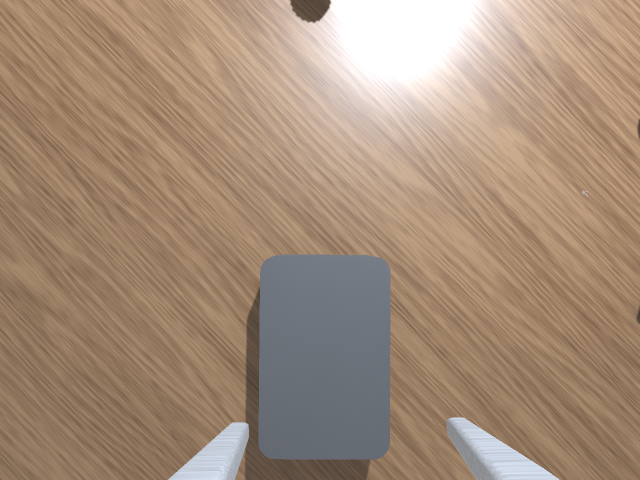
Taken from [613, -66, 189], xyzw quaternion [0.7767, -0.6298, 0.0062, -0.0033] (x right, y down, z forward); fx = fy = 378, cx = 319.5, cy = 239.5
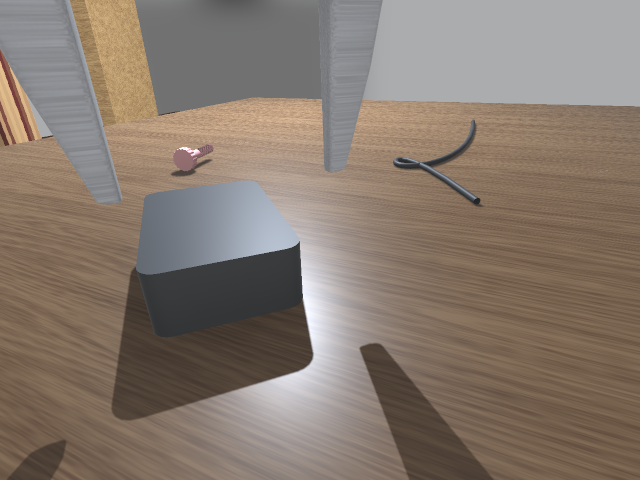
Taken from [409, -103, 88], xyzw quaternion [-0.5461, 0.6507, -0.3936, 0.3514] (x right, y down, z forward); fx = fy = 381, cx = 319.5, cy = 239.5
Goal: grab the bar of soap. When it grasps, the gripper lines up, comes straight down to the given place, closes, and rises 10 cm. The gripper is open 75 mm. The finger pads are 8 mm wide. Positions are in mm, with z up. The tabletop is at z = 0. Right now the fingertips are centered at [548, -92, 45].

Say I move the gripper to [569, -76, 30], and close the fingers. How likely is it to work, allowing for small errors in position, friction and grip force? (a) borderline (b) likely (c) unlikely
c

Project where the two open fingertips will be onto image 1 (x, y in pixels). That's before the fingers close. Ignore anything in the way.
[230, 356] and [409, 353]
